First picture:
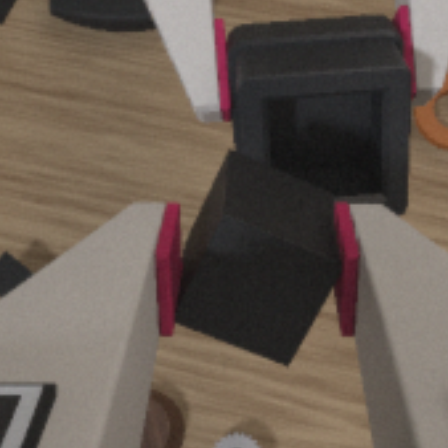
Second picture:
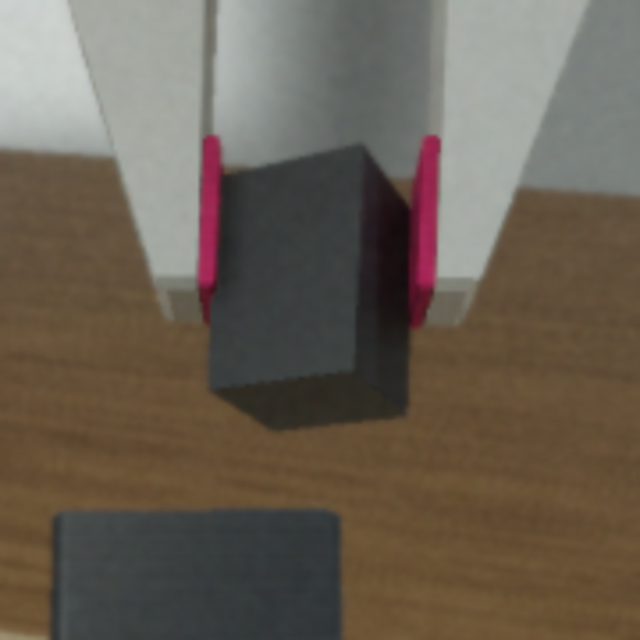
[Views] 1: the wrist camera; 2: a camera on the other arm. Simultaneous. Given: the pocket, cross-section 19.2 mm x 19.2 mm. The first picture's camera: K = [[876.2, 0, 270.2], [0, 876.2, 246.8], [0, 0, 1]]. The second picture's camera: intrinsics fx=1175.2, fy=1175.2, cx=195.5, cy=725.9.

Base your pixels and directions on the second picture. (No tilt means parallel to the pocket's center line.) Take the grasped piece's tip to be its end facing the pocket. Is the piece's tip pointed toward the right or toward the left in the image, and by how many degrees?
Toward the left, 3°

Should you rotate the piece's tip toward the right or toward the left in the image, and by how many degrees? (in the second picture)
Toward the right, 3°

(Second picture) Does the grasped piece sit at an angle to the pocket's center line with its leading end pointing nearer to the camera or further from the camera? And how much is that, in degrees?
further, 6°

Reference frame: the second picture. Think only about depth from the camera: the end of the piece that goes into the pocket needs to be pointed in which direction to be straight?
Toward the camera

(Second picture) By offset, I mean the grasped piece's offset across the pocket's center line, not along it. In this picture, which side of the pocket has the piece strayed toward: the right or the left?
It has strayed toward the right.

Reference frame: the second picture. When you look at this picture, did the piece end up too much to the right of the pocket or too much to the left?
right

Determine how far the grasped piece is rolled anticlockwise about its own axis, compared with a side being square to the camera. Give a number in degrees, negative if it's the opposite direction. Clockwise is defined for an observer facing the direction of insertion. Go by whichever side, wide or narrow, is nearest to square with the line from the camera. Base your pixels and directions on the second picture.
-24

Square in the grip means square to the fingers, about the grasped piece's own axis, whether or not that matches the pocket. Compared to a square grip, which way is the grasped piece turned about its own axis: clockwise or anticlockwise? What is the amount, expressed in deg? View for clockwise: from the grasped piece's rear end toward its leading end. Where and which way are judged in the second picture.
clockwise, 25°

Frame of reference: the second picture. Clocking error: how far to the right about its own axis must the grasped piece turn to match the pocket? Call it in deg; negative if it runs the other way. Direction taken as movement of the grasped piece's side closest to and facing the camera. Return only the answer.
28

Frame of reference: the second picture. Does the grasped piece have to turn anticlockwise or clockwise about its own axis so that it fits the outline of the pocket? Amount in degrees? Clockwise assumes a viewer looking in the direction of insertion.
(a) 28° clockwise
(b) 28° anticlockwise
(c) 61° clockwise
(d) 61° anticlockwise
b

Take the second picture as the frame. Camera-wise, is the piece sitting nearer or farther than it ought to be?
farther

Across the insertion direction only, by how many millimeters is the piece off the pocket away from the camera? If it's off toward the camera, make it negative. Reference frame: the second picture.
+2.5 mm
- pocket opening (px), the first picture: (327, 151)
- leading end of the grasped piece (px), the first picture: (257, 218)
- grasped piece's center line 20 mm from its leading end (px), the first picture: (257, 279)
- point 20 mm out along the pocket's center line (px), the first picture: (342, 209)
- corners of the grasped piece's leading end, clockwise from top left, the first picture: (229, 148), (332, 193), (283, 283), (184, 242)
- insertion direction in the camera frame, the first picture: [-0.06, -0.53, 0.85]
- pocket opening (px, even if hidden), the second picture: (196, 549)
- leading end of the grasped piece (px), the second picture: (309, 404)
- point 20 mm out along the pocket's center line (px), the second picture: (195, 376)
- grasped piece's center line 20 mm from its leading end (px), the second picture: (316, 229)
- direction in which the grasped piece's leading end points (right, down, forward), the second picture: [-0.04, 1.00, -0.03]
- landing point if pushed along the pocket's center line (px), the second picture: (312, 554)
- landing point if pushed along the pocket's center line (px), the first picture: (252, 167)

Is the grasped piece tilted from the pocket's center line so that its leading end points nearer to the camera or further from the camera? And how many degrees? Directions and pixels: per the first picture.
further, 6°
